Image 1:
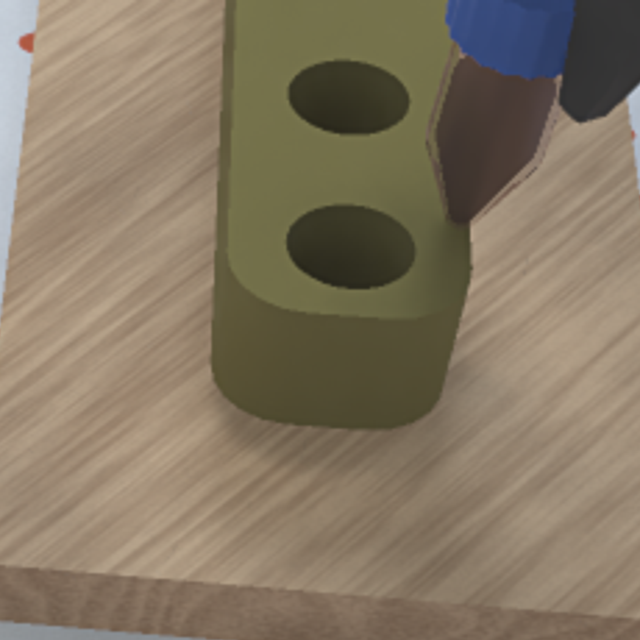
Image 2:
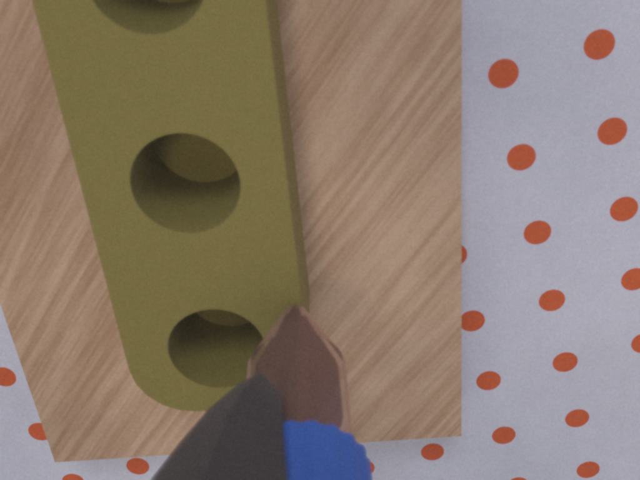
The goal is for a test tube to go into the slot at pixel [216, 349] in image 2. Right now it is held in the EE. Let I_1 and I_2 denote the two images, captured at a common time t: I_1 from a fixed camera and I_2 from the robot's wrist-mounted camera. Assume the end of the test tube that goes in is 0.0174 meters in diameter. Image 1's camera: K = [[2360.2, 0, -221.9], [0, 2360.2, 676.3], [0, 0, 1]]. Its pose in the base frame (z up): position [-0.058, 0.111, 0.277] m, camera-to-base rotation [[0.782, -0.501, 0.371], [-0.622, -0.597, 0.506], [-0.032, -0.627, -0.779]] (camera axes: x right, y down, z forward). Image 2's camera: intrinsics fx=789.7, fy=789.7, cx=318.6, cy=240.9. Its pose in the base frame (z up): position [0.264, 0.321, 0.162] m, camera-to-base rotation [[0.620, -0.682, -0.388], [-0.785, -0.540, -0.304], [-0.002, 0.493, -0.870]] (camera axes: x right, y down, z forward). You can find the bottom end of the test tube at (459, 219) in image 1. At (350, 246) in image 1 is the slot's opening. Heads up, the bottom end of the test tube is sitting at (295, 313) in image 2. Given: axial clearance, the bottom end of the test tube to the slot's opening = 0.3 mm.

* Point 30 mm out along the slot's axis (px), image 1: (383, 83)
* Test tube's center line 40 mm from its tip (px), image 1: (527, 12)
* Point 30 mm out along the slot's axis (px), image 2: (196, 460)
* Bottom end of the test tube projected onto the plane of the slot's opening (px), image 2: (295, 312)
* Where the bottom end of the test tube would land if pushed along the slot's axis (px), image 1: (459, 221)
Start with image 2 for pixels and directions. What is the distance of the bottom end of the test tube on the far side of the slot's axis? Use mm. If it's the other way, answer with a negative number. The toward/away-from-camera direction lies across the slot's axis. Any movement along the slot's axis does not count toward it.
-11.0
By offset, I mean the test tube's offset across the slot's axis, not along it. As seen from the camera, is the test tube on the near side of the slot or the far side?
near
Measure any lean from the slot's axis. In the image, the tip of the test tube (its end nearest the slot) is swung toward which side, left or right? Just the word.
left
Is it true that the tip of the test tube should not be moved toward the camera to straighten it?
Yes
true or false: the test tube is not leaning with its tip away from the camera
true
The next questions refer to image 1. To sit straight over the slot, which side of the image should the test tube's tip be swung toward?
Right
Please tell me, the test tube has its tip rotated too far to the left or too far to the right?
Too far to the left.
